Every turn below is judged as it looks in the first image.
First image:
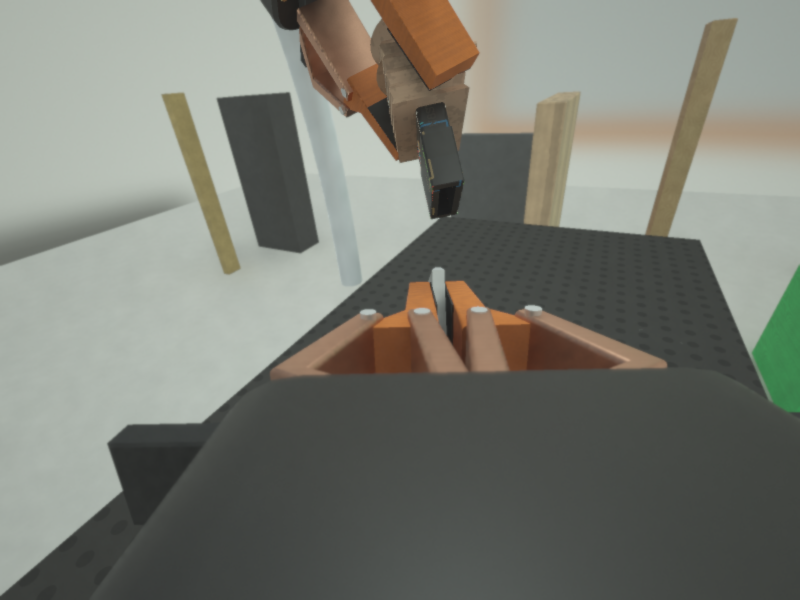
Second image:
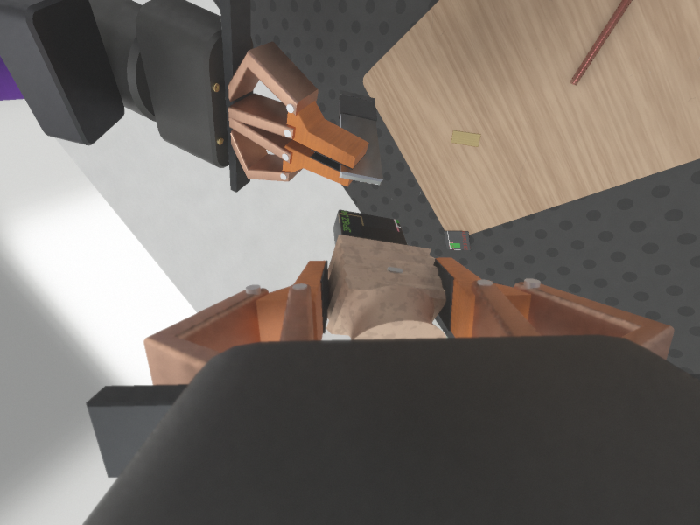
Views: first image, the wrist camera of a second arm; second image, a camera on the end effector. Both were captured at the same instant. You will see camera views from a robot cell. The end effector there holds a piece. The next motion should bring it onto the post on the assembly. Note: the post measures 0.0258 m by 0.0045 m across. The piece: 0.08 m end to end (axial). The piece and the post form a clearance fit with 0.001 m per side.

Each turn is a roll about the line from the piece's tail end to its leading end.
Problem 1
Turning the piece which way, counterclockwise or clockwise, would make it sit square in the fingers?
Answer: clockwise
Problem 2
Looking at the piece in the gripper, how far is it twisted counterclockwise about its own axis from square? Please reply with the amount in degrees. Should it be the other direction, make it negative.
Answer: 17
